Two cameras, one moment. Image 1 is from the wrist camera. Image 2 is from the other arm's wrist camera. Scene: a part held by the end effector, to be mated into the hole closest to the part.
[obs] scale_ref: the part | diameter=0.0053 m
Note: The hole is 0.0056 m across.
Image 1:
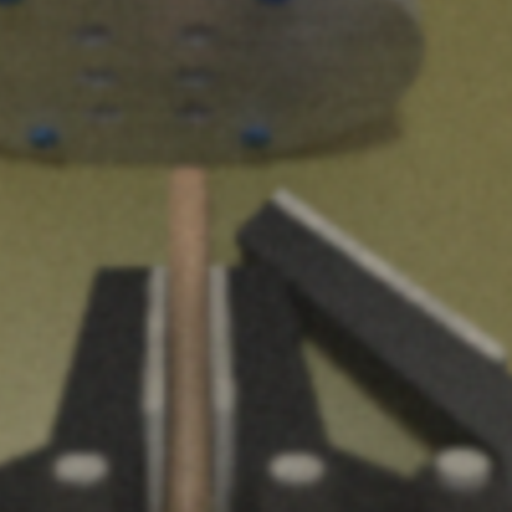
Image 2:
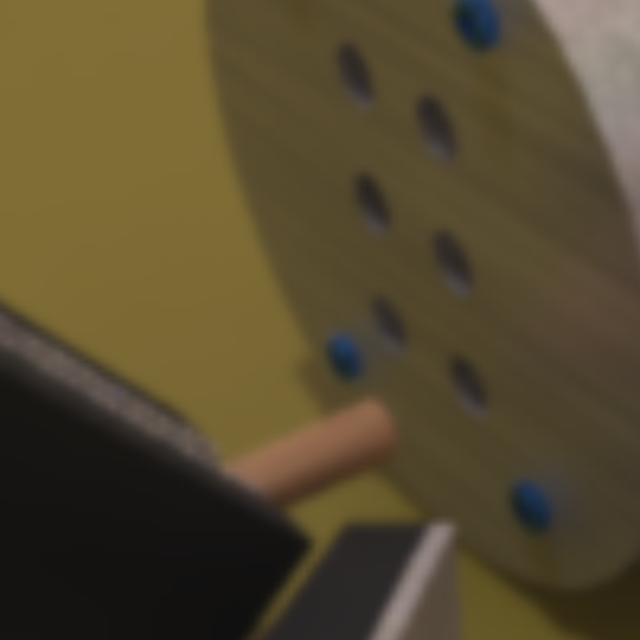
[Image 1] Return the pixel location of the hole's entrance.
(195, 113)
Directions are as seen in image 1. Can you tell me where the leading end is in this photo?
(189, 171)
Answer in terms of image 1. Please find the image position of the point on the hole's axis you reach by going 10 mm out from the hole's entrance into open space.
(195, 185)
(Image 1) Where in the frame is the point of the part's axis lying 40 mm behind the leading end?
(188, 474)
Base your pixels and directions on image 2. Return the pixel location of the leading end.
(386, 427)
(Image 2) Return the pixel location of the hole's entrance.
(468, 386)
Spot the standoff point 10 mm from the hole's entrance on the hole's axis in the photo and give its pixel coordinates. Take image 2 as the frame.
(368, 435)
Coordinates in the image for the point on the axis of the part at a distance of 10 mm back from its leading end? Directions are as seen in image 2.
(283, 474)
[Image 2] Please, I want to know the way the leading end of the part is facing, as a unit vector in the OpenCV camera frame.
[0.73, -0.35, 0.59]
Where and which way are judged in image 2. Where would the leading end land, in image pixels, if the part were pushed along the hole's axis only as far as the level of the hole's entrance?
(464, 389)
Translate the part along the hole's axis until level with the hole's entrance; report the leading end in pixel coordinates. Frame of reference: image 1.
(189, 116)
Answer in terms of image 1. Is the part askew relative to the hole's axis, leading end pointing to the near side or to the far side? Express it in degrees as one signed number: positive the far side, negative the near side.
+1
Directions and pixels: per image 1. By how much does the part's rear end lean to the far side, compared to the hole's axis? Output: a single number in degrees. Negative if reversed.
-1
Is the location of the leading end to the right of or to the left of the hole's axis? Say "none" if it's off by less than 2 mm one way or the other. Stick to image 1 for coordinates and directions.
none
